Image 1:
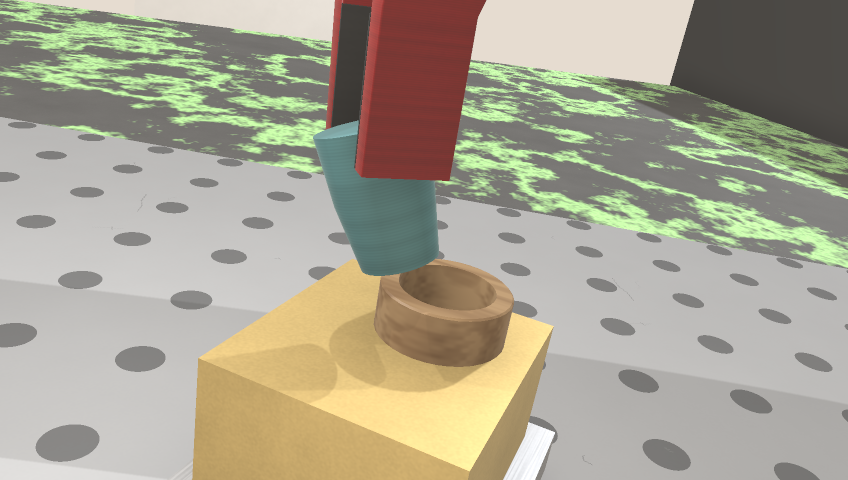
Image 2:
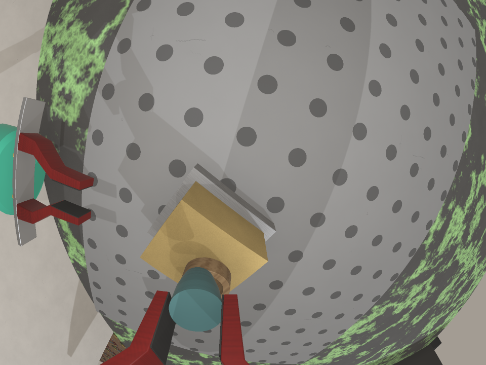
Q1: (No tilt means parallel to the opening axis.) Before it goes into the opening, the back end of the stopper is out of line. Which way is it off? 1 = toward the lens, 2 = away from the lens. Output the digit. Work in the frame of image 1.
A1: 2
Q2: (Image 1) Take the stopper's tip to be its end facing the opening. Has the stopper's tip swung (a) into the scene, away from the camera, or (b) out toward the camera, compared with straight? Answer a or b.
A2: b
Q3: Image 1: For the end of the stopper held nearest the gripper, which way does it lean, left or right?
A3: left
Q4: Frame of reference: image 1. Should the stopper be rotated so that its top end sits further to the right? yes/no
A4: yes
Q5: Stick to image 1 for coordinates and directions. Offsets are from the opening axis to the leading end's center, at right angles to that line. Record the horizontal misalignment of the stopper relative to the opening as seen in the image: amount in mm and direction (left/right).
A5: 11.4 mm left
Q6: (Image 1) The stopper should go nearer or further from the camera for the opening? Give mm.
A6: Further, 5.7 mm.
